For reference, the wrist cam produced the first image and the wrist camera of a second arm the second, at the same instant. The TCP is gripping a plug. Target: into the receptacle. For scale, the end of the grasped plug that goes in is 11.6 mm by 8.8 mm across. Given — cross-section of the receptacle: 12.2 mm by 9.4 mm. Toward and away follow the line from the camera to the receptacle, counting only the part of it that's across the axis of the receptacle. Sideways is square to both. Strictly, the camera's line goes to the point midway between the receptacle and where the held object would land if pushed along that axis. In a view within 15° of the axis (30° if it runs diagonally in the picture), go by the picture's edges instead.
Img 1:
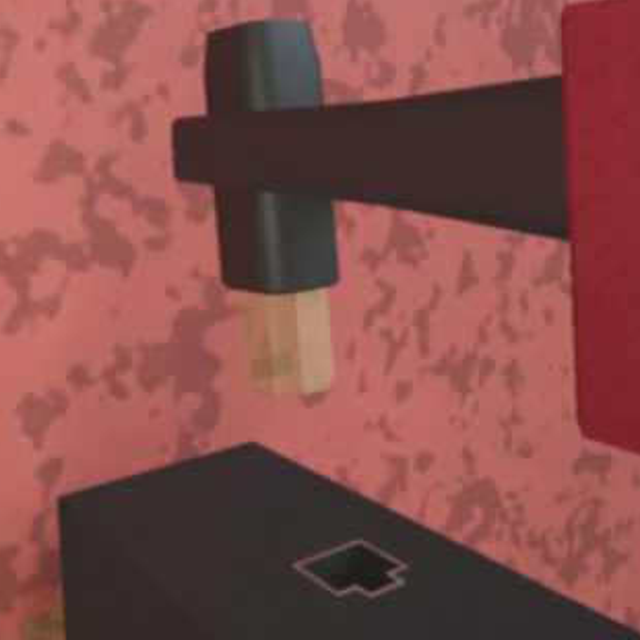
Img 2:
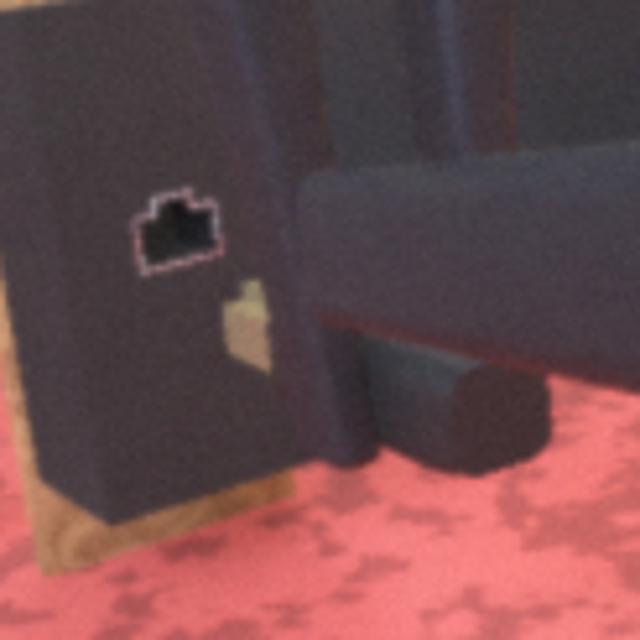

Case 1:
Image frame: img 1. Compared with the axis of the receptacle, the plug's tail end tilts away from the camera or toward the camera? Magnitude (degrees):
2° away
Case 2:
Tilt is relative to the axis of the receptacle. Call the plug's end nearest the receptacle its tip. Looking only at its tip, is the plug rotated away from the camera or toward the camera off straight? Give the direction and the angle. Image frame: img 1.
Toward the camera, 2°
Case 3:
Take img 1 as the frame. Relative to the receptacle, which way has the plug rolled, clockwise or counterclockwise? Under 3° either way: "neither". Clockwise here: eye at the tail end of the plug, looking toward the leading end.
neither
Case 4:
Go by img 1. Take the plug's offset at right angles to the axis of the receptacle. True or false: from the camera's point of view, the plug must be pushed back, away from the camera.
False
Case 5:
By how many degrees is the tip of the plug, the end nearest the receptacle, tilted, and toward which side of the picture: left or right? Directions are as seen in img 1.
2° to the right
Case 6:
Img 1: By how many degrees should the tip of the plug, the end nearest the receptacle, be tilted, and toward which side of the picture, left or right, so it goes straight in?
2° to the left
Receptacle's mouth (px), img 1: (349, 566)
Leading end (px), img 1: (289, 384)
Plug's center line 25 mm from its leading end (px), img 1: (274, 219)
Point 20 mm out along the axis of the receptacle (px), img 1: (342, 425)
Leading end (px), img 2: (263, 318)
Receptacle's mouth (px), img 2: (177, 236)
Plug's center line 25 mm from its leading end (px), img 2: (359, 357)
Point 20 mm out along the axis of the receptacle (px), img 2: (238, 249)
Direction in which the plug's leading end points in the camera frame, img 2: [-0.46, -0.13, 0.88]
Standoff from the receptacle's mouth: 23.2 mm
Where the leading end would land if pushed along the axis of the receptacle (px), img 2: (191, 297)
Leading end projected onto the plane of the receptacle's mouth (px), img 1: (296, 536)
